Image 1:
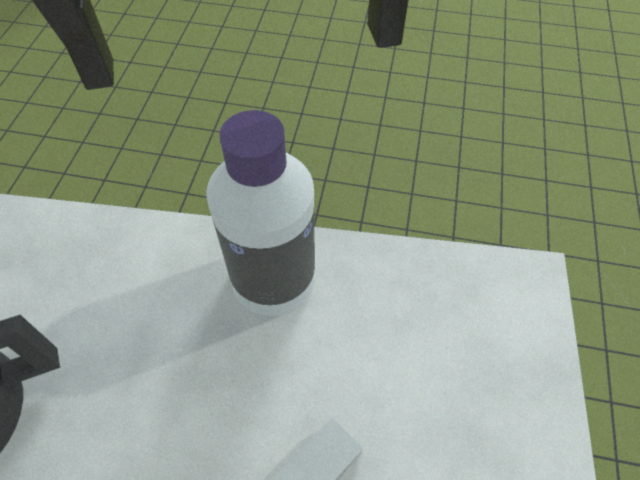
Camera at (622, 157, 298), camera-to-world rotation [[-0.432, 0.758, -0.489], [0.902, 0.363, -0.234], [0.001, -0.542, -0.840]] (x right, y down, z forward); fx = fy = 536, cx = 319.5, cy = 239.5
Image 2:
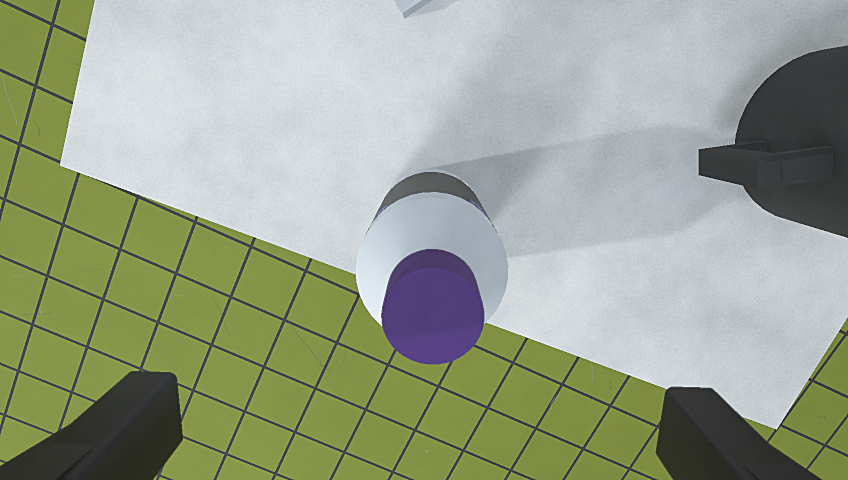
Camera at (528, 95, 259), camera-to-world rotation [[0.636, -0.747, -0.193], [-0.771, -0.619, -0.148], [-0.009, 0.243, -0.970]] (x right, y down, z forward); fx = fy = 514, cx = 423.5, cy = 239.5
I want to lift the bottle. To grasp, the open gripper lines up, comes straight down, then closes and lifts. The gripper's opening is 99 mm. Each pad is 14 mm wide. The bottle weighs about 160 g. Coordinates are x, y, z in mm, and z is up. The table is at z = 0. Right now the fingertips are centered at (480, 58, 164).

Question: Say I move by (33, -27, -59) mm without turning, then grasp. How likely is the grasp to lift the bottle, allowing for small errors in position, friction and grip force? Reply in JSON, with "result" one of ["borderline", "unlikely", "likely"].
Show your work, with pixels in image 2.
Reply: Open fingertips: (399, 279) and (715, 287)
Their height above the table: 105 mm
Way in: a finger hits the bottle at (384, 332).
Answer: {"result": "unlikely"}
